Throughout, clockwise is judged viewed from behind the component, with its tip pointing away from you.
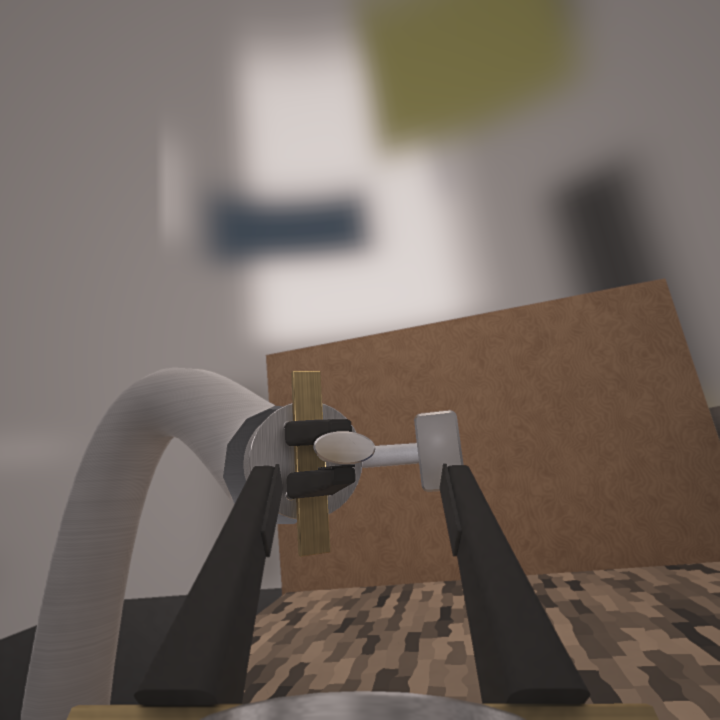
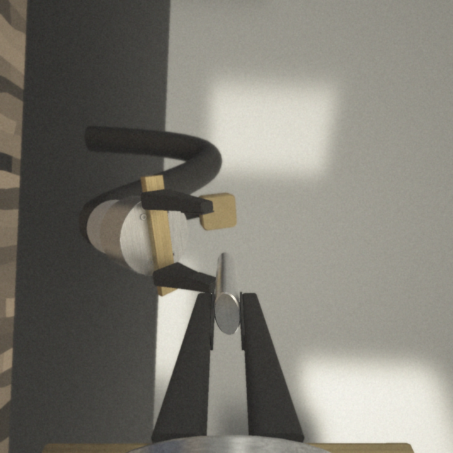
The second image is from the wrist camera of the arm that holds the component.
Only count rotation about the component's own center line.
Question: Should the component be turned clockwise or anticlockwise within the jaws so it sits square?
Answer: Clockwise
